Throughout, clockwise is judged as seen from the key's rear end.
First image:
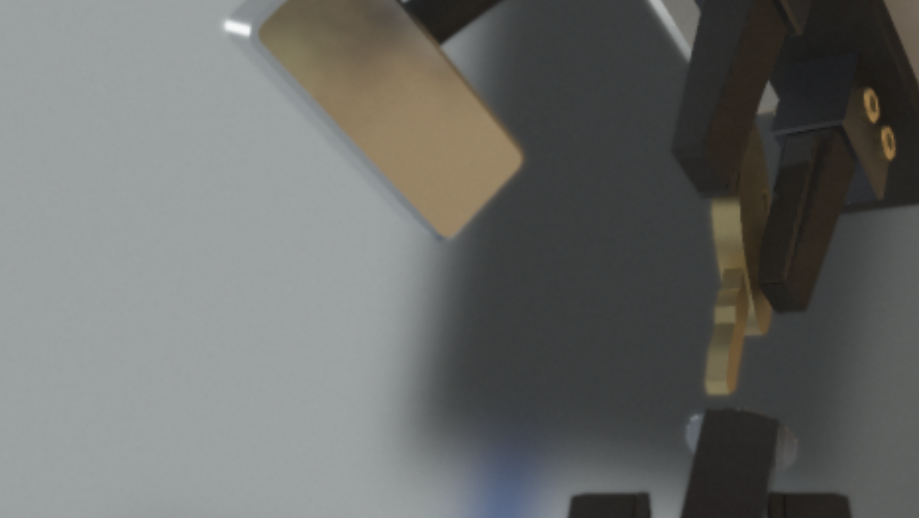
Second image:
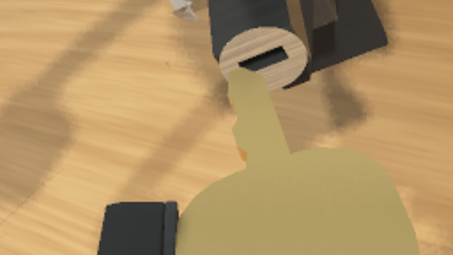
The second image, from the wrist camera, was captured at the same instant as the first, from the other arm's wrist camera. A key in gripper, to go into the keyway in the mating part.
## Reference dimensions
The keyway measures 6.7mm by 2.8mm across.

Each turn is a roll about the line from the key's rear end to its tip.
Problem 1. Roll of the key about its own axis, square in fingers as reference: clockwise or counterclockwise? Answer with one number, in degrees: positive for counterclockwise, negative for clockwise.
14.8

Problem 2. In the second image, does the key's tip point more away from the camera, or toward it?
away

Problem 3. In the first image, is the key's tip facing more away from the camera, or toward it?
toward
